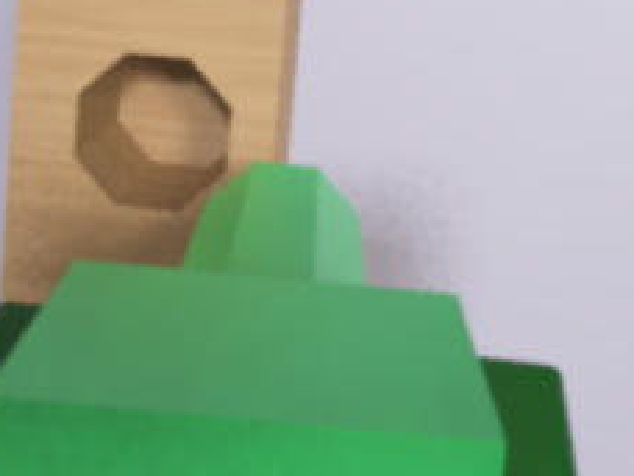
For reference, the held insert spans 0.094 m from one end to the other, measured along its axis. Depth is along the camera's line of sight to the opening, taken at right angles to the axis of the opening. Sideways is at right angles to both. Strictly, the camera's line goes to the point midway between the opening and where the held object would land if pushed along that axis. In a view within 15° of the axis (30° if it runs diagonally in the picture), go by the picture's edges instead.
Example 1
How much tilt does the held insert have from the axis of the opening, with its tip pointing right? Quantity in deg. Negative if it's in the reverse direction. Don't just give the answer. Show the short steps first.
Tip at [280, 235]
50 mm back along its center line: [261, 381]
If it were straight, that would be at [234, 379]
The difference has a component of 23.6 px right
At about 10.12 px/mm, that's 23.6 / 10.12 = 2.3 mm
Its back end leans asin(2.3 / 50) = 3° that way, so its tip points left
Final answer: -3
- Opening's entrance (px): [152, 132]
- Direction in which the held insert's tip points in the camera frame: [0.01, -0.10, 1.00]
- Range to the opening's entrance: 17.9 cm
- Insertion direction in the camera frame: [0.06, -0.09, 0.99]
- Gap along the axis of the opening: 8.6 mm
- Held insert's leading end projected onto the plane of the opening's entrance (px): [285, 219]
